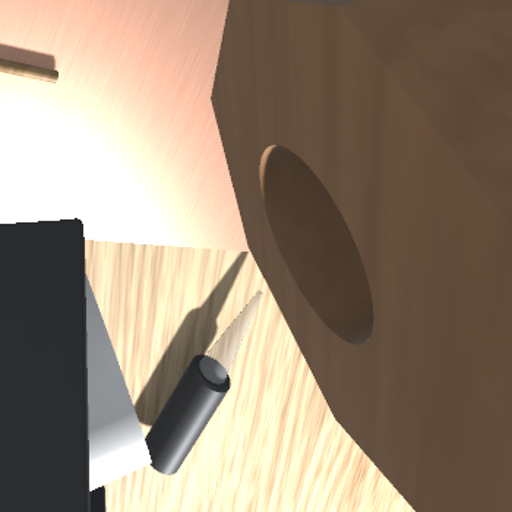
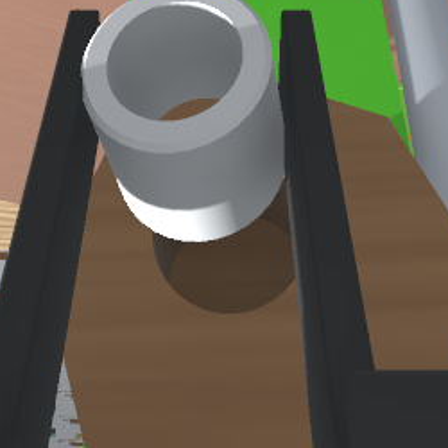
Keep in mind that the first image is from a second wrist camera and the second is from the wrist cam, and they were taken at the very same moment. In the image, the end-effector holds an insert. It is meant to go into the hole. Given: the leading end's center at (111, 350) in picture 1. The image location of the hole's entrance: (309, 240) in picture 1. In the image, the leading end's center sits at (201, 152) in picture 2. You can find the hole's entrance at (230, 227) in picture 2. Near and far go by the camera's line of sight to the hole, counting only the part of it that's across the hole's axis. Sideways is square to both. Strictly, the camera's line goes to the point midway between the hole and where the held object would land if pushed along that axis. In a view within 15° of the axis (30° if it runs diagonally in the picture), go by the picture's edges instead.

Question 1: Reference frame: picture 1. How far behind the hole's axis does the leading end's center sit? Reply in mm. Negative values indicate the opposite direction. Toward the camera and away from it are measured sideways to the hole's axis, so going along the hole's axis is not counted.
0
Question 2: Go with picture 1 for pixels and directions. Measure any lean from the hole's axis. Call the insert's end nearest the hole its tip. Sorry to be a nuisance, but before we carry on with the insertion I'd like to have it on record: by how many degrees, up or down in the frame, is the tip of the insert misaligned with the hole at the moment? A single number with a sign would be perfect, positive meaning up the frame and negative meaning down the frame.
+2°
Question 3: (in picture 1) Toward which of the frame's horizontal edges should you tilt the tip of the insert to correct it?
Toward the bottom edge
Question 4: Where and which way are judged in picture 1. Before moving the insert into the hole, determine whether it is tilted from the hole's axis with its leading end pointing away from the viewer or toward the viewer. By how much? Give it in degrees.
Toward, 3°
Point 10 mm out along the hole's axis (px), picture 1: (233, 268)
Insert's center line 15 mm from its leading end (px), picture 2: (182, 85)
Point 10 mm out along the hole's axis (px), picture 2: (225, 194)
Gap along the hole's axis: 27 mm
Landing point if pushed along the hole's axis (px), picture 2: (218, 248)
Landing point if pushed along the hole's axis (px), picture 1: (324, 269)
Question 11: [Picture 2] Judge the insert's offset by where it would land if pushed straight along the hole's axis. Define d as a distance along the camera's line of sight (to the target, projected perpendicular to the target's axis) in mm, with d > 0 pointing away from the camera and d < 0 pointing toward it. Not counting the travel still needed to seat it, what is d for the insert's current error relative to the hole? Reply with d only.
-3
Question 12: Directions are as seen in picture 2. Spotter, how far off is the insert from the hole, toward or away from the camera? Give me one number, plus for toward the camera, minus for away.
+3 mm
